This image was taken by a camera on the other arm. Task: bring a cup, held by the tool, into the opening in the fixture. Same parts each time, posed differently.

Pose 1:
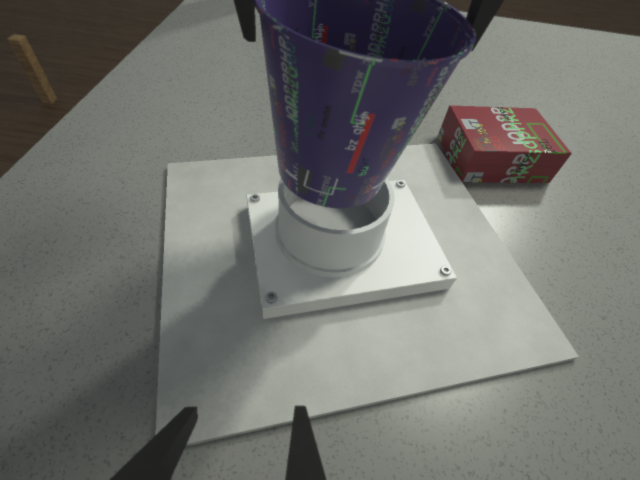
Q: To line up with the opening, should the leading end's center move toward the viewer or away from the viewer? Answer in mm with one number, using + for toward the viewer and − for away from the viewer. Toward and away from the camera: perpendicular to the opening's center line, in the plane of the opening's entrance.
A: -4.9
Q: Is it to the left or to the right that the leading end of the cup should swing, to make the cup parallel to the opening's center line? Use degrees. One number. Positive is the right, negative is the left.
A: 3.8
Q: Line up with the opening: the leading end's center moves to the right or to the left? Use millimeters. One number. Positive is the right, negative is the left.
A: 4.9
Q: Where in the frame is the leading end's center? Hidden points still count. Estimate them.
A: (330, 170)
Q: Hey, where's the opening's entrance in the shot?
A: (336, 189)
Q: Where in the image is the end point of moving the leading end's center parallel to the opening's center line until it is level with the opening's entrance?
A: (327, 194)

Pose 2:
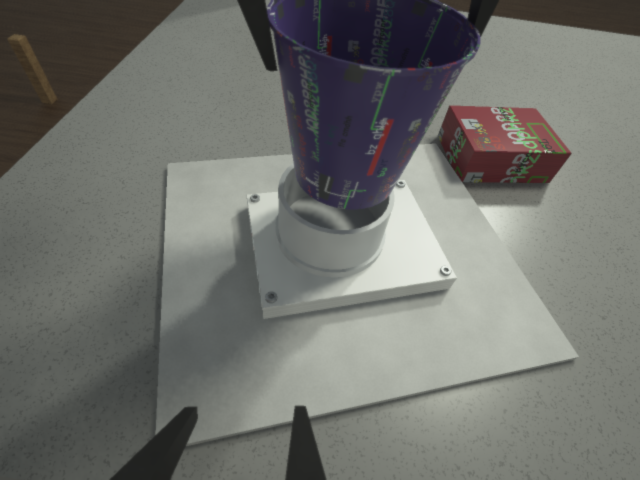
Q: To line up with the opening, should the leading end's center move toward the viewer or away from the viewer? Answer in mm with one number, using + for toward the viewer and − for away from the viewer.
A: 0.9
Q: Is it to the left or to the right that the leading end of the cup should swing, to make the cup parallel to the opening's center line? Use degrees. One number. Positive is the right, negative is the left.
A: 0.5
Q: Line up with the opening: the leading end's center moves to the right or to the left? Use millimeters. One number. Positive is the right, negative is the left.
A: -3.1
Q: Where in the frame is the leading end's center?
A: (345, 173)
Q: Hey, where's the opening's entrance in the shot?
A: (336, 189)
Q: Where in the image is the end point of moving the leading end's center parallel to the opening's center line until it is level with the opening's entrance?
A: (342, 189)

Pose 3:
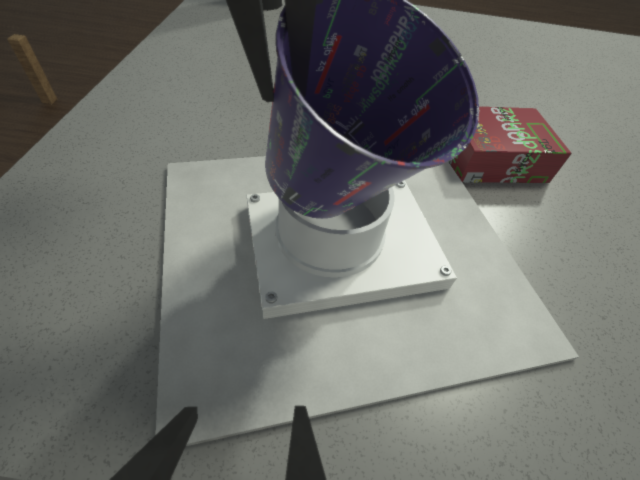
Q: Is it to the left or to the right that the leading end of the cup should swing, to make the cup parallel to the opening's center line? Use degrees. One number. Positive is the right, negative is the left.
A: 17.7
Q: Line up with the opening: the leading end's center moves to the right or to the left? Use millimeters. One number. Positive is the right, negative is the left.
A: 13.4
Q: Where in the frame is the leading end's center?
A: (314, 172)
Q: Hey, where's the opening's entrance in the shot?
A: (336, 189)
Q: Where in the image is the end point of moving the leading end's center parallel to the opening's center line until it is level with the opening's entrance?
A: (313, 187)

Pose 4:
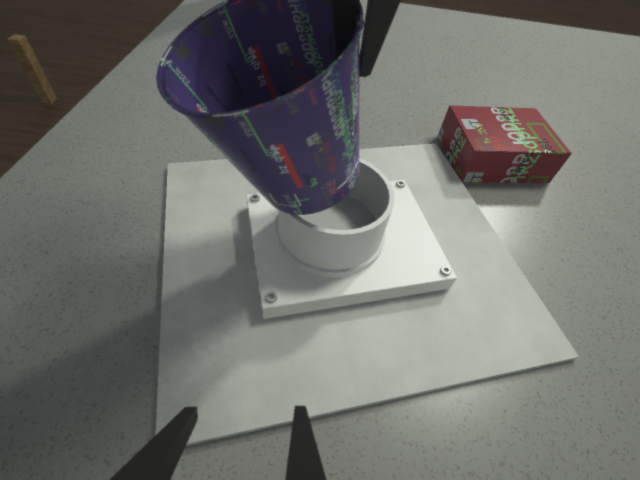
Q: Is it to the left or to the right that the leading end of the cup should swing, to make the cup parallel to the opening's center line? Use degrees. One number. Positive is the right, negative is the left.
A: -18.0
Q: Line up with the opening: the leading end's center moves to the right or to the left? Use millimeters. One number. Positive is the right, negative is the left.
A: 16.0
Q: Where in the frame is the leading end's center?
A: (309, 173)
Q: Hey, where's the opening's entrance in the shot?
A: (336, 189)
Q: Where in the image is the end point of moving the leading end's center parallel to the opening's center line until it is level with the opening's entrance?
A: (308, 186)

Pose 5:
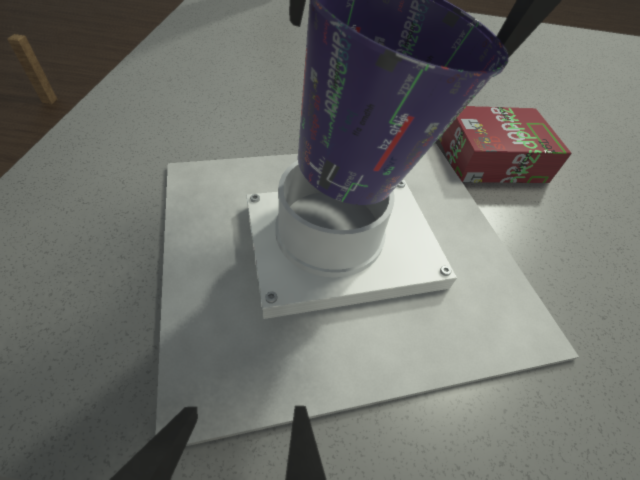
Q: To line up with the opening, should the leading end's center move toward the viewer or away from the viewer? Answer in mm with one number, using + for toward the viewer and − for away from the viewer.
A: 1.8
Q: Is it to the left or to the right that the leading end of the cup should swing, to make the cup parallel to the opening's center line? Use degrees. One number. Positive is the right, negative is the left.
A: 10.3
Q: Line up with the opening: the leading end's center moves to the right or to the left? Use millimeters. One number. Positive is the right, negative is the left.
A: -3.5
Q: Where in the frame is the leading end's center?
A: (347, 167)
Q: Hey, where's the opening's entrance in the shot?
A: (336, 189)
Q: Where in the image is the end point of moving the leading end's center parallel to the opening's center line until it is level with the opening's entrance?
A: (343, 188)

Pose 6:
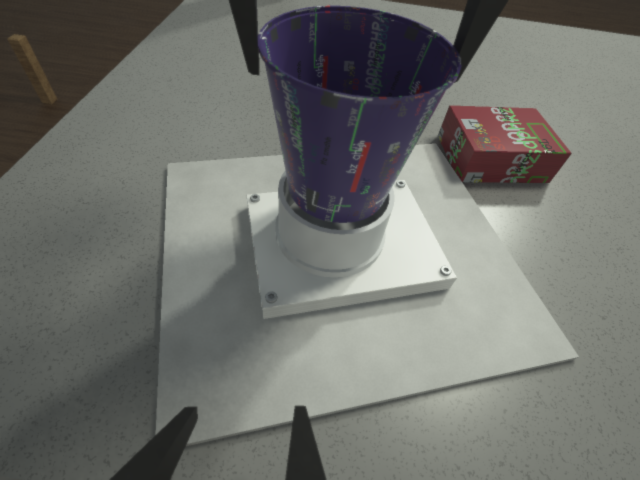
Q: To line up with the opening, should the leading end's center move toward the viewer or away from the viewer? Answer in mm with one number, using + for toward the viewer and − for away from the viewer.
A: 0.0
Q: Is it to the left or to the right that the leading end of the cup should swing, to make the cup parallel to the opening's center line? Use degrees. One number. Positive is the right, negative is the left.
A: 0.0
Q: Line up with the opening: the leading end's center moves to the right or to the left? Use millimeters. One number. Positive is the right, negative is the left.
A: 0.0
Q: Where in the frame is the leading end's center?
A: (337, 186)
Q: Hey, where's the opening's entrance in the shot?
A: (336, 189)
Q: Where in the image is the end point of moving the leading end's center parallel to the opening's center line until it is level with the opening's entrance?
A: (336, 189)

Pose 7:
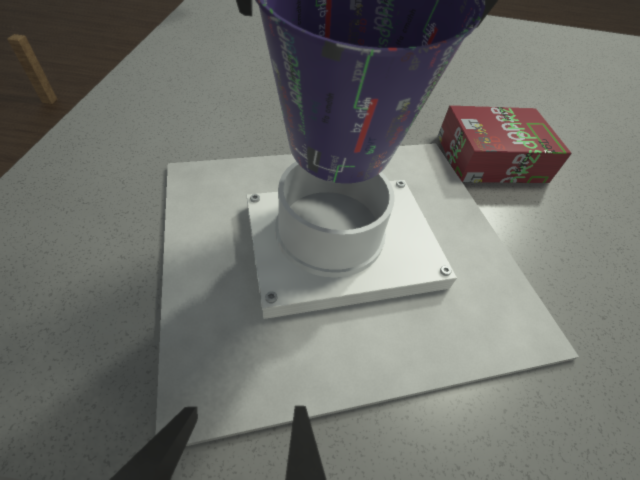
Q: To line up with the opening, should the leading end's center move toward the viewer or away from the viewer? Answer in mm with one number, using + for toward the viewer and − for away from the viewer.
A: 7.5
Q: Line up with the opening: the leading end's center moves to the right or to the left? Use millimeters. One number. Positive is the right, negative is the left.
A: 1.7
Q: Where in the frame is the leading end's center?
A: (341, 142)
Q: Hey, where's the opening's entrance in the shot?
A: (336, 189)
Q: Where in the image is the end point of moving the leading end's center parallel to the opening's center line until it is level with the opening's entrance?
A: (335, 180)

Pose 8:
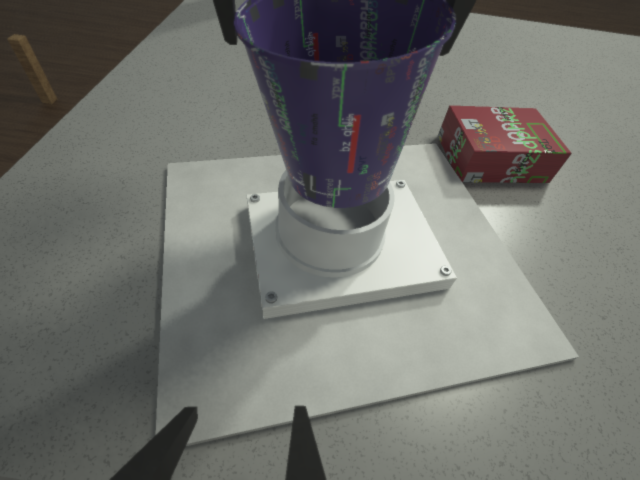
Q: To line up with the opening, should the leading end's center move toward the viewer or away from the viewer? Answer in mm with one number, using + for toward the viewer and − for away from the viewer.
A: -1.0
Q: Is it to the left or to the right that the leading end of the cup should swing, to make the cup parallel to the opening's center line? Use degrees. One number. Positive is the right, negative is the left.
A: -5.9
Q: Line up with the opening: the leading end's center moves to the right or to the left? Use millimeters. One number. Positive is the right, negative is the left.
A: 0.1
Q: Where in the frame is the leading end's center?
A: (339, 171)
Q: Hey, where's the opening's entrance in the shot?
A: (336, 189)
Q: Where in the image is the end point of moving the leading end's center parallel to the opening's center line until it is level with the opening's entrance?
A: (336, 190)
